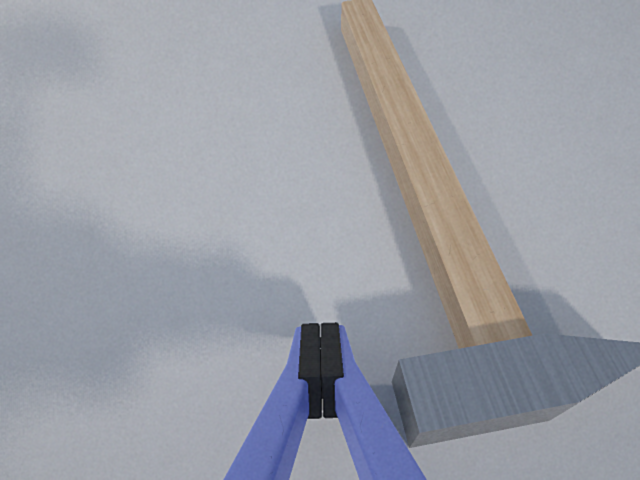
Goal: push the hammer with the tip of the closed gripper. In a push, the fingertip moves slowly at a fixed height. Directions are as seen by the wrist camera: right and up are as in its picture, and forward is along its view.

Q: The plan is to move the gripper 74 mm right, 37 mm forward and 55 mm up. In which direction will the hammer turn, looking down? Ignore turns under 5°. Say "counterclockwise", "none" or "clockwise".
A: clockwise

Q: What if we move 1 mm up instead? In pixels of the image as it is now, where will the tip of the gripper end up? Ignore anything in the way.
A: [320, 338]
